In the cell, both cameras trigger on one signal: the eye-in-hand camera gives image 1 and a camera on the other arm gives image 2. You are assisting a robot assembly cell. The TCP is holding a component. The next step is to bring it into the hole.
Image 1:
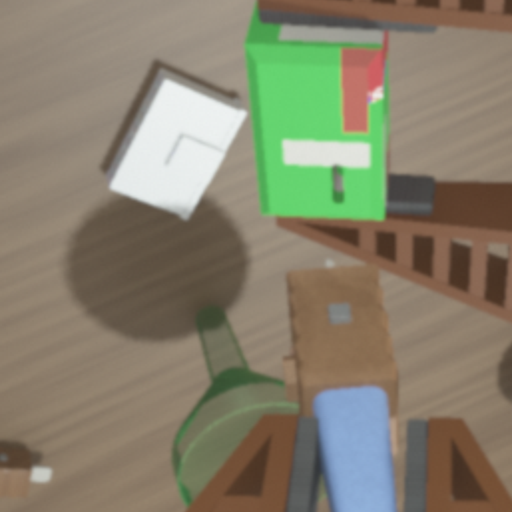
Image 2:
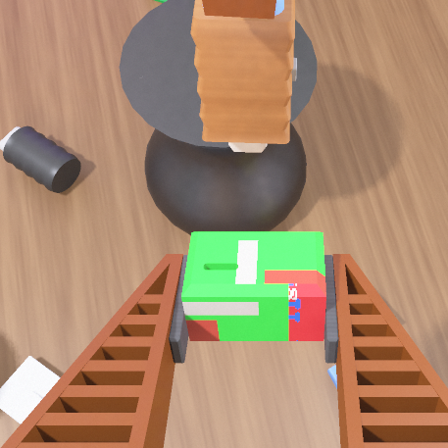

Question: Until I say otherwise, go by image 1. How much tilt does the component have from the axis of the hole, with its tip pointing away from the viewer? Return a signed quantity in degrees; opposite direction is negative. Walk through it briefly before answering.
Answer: If it were straight, the component would be seen about 40° from end-on
It's seen about 37° from end-on
Its back end leans 40 - 37 = 3° toward the viewer, so its tip points away from the viewer
Answer: 3
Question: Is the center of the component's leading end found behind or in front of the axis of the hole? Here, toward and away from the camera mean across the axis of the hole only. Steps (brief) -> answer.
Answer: Image 1: tip at (329, 274), hole at (337, 184)
Image 2: tip at (247, 150), hole at (220, 266)
Let g be the gap along the axis, d the offset away from image 1's camera, and s the offset to the right in image 1
s ≈ 0.7 mm
In image 1 it looks 11.3 mm out along the axis: 0.59 g + 0.81 d = 11.3
In image 2 it looks 6.7 mm across the axis (right is positive): -0.95 d - 0.31 s = 6.7
Solving: g = 29.1 mm, d = -7.3 mm
Answer: in front
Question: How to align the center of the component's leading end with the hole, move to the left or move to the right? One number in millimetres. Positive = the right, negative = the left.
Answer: -0.7
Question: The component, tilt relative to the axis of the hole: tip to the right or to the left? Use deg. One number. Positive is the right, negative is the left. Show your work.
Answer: Tip at (329, 274)
30 mm back along its center line: (353, 436)
If it were straight, that would be at (303, 444)
The difference has a component of 47.3 px to the right
At about 8.9 px/mm, that's 47.3 / 8.9 = 5.3 mm
Its back end leans asin(5.3 / 30) = 10° that way, so its tip points to the left
Answer: -10
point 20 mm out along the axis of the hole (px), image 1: (324, 270)
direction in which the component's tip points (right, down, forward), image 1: [-0.14, -0.71, 0.69]
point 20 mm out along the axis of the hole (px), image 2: (211, 188)
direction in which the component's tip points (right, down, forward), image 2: [-0.04, 0.53, 0.85]
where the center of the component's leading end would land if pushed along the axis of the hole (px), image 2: (255, 273)
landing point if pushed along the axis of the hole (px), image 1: (348, 144)
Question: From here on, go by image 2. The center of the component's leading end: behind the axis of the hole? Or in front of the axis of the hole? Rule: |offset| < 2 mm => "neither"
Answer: in front
